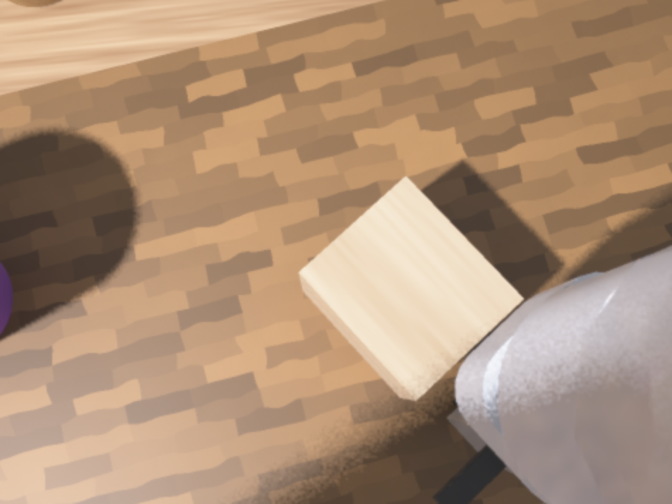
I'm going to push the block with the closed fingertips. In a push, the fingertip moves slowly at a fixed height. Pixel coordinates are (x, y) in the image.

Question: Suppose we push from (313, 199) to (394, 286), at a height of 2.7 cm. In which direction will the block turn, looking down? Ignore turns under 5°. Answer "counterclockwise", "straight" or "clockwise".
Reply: straight
